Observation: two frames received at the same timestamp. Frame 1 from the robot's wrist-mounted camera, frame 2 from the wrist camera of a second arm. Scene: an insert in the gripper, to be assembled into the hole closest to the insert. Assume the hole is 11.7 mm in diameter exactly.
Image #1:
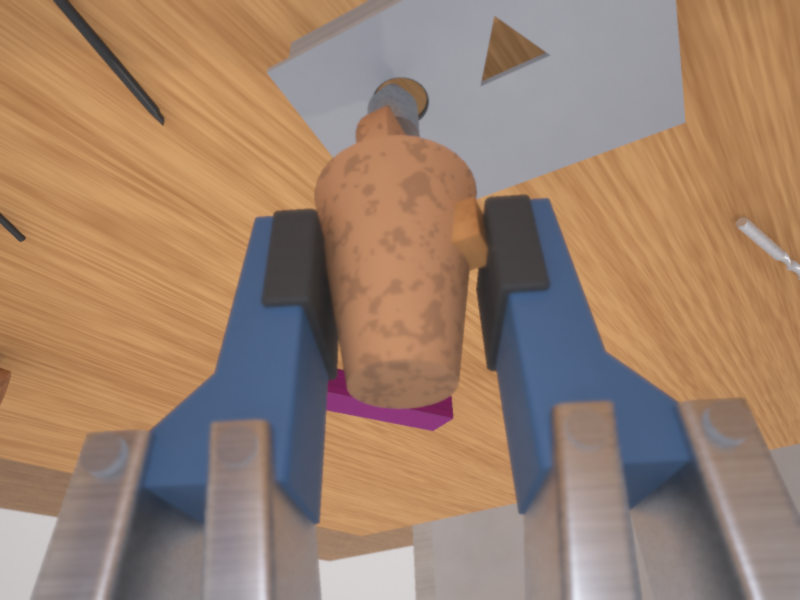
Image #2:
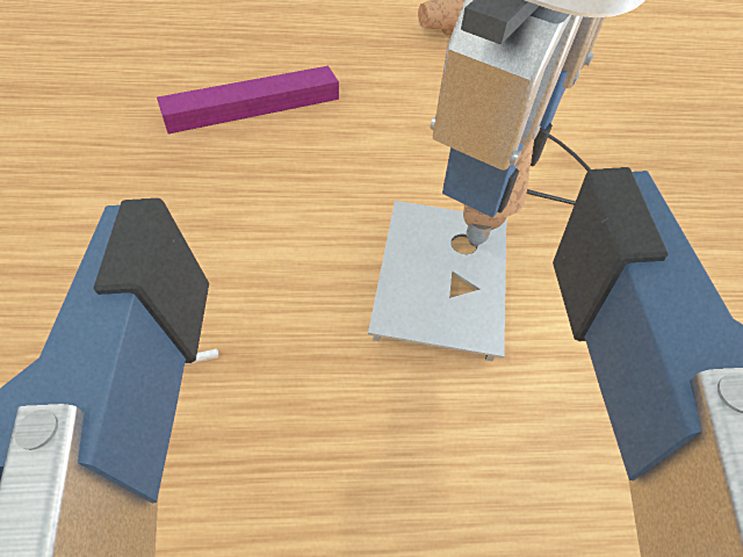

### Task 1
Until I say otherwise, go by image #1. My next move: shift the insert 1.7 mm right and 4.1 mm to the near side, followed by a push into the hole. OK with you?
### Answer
Not yet. That move goes the wrong way. Shift the insert 1.7 mm right and 4.1 mm to the far side. Then push it straight in.
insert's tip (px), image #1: (391, 93)
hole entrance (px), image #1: (400, 103)
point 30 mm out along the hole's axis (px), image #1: (405, 201)
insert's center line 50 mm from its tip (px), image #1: (399, 284)
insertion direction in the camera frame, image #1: [-0.03, -0.82, 0.57]
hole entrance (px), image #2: (464, 244)
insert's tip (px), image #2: (474, 242)
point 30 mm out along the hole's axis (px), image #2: (478, 197)
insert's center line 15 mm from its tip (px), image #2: (481, 220)
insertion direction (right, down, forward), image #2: [-0.05, 0.60, 0.80]
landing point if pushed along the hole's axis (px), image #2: (473, 245)
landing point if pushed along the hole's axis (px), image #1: (391, 87)
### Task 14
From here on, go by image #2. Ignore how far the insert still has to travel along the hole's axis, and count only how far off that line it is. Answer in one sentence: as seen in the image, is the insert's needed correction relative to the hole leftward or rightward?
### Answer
Its needed correction is leftward.
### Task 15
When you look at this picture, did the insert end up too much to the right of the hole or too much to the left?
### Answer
right
